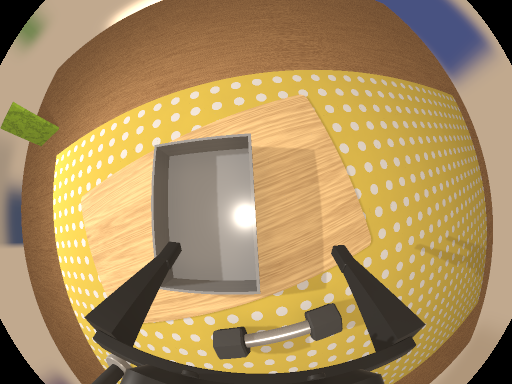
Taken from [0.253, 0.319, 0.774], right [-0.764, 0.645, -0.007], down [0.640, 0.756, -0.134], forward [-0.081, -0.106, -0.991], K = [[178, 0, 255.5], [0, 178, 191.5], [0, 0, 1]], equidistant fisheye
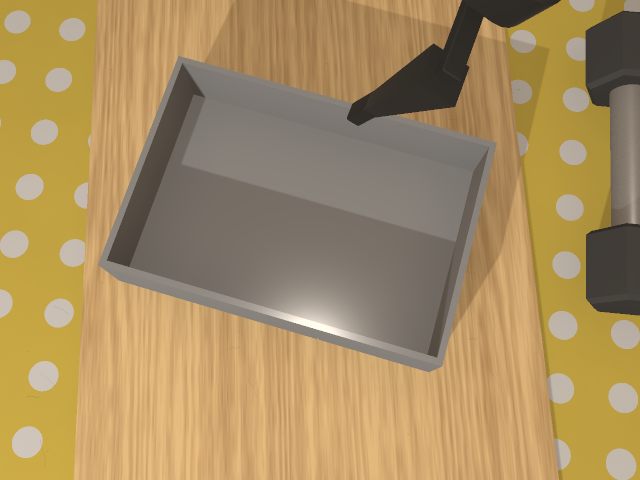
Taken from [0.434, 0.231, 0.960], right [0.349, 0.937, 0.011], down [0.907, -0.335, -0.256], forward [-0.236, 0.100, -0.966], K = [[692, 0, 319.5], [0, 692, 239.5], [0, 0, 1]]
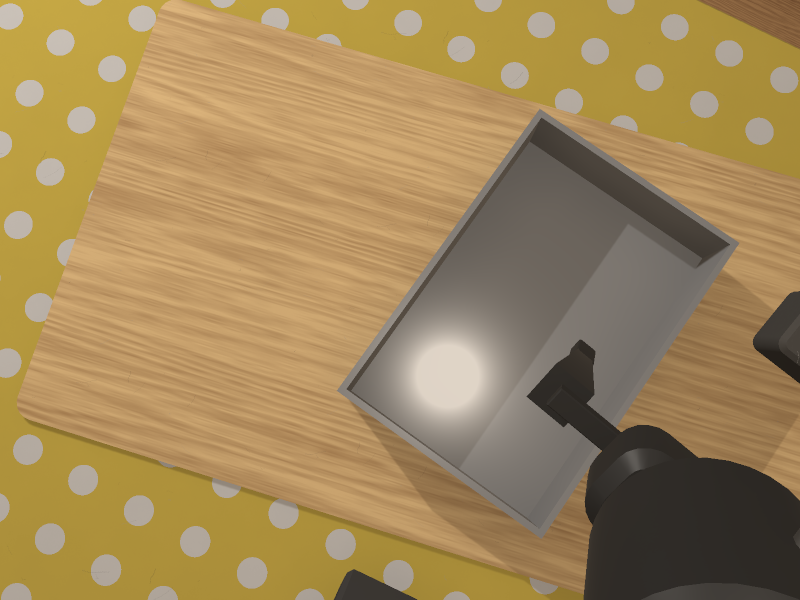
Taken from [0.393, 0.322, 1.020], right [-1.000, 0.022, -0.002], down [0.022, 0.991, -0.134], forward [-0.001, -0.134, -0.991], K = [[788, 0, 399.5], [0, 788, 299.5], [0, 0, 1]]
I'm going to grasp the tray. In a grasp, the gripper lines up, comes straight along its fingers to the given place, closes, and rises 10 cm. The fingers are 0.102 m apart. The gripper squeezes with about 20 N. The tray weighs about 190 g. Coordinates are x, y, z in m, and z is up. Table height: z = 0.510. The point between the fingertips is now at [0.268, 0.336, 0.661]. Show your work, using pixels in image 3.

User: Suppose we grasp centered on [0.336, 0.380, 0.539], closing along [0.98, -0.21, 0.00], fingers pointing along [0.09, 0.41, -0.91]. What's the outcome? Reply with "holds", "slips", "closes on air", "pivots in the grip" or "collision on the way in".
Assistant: Open fingertips: [415, 485] and [584, 518]
Their height above the table: 0.029 m
Way in: clear.
The fingers overlap it by 0.020 m from their tips.
They meet a corner or a slope.
That's too steep for friction to hold.
Answer: slips
